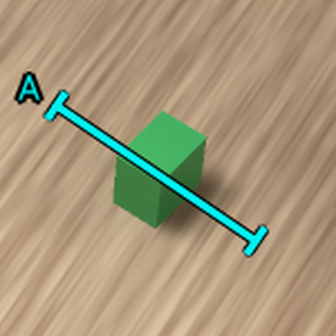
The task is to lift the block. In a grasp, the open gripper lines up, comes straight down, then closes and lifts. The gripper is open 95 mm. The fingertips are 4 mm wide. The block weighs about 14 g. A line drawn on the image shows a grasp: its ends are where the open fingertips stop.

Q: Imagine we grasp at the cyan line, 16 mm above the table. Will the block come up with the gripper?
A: Yes
